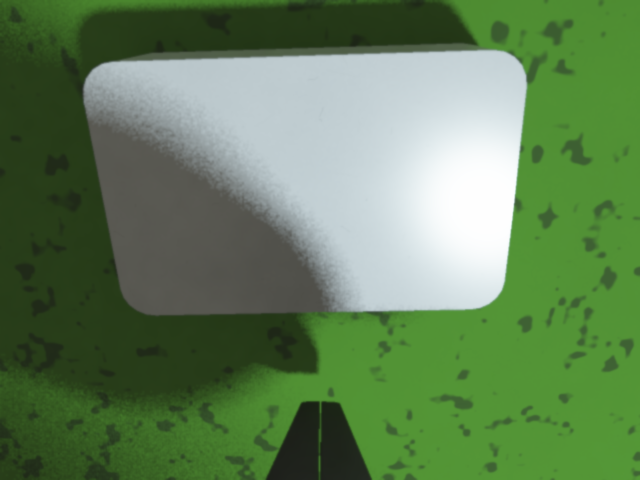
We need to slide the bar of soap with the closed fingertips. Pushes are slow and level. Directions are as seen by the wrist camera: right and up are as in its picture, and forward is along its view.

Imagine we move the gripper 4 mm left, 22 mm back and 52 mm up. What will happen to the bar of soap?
It slides along with almost no turn.

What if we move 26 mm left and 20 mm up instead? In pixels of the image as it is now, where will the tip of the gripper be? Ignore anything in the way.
(228, 340)
